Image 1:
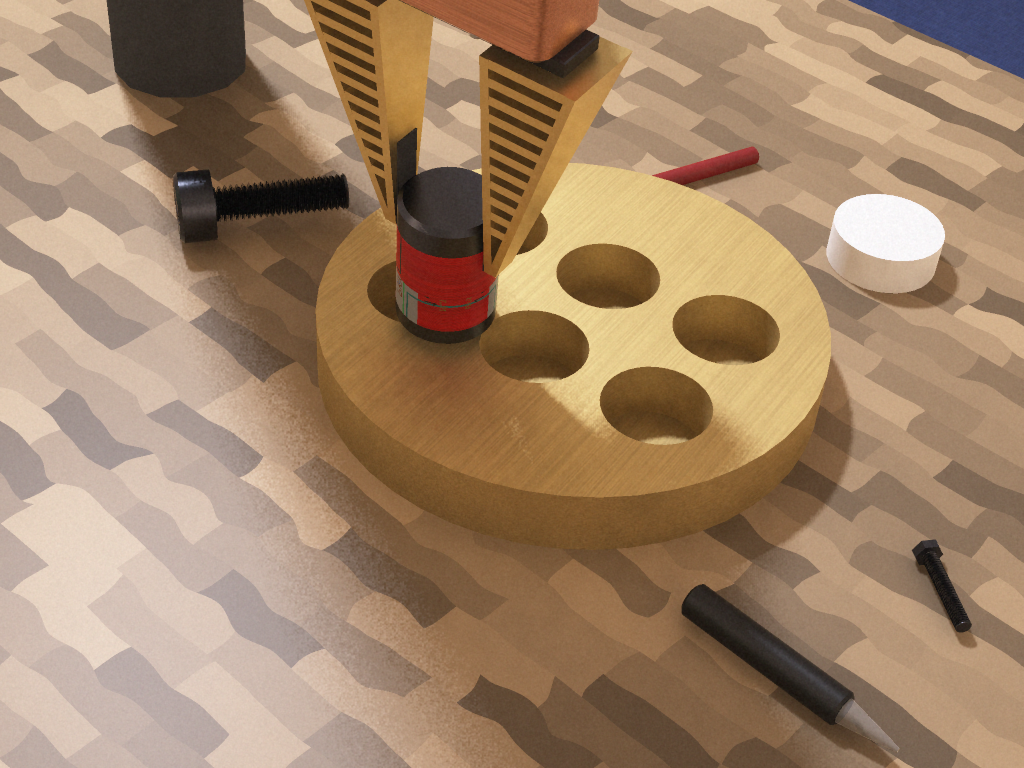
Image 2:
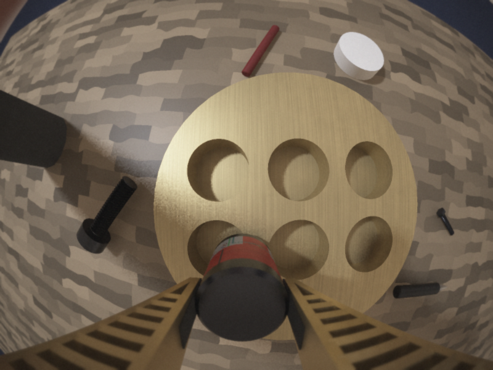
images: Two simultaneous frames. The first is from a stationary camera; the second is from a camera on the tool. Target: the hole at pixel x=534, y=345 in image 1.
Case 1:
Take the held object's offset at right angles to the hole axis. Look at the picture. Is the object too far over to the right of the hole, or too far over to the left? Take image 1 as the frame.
left
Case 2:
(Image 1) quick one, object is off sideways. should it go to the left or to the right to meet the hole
to the right
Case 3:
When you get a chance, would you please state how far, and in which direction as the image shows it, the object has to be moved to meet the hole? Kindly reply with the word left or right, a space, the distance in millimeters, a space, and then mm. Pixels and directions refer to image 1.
right 35.0 mm
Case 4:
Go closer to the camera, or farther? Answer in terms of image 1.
Closer.
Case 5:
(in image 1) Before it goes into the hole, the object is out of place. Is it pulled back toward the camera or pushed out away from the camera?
Pushed out
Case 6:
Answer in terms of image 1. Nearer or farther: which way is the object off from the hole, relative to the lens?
Farther
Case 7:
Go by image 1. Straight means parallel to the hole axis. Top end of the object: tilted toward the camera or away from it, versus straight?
Toward
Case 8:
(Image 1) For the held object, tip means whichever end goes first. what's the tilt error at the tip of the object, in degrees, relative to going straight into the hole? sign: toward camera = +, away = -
-5°
